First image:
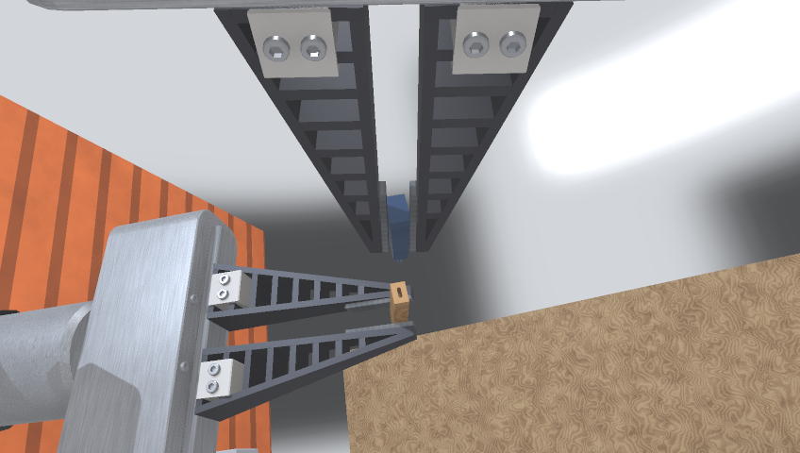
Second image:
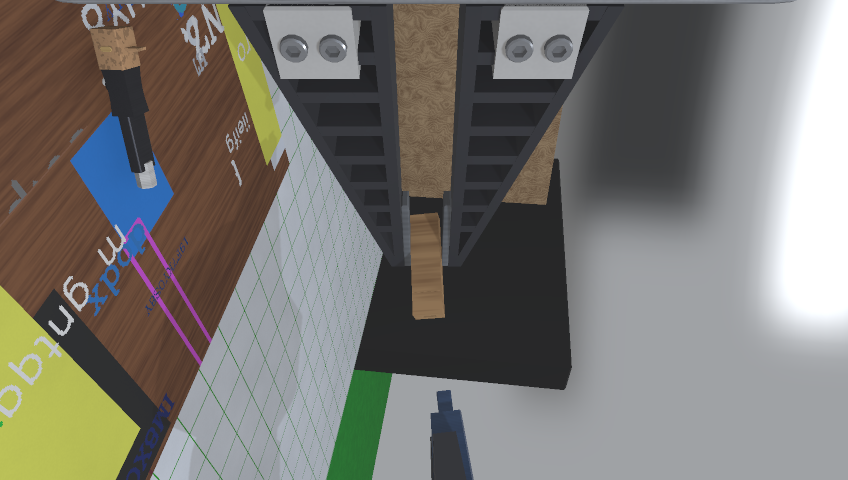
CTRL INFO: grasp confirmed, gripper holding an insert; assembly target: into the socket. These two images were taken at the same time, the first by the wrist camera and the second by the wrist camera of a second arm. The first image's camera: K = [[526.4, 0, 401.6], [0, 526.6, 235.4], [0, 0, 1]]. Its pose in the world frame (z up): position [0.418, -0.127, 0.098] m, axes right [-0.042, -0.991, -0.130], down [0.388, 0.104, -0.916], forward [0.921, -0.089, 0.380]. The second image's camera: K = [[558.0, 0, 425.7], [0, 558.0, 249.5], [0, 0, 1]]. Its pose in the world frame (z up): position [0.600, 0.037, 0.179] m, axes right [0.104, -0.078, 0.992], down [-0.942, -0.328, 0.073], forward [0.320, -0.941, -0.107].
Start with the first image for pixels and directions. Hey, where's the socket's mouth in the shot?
[399, 292]
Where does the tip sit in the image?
[398, 258]
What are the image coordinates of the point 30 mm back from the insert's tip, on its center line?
[397, 213]
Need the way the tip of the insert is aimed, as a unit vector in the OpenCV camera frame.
[0.01, 0.57, 0.82]
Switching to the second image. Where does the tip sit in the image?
[443, 390]
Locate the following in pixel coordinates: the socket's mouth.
[429, 316]
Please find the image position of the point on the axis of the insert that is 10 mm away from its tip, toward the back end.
[447, 423]
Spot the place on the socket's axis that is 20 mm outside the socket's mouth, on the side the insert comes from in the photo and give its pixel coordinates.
[431, 378]
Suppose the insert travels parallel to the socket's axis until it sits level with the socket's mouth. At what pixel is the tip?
[439, 315]
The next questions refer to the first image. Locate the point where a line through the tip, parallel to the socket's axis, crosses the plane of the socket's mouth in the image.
[397, 285]
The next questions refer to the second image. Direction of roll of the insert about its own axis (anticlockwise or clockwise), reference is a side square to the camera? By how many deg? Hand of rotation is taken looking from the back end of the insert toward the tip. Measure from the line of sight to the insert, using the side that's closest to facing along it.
Can't tell exactly from this view: probably between 9° clockwise and 23° anticlockwise. I'd look again from closer, or from another side.
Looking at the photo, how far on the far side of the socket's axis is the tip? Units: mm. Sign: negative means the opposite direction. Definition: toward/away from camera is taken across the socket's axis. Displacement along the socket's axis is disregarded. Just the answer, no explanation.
-1
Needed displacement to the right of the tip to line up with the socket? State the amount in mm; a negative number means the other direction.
-4
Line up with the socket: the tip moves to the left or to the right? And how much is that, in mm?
left, 4 mm
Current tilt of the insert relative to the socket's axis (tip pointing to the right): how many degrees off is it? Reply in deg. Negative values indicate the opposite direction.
-4
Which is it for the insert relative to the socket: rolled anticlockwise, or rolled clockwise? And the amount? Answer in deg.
0°
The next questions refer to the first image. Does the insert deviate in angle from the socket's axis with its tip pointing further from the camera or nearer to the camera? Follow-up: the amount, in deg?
nearer, 4°
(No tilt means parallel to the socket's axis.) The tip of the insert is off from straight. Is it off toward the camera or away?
toward
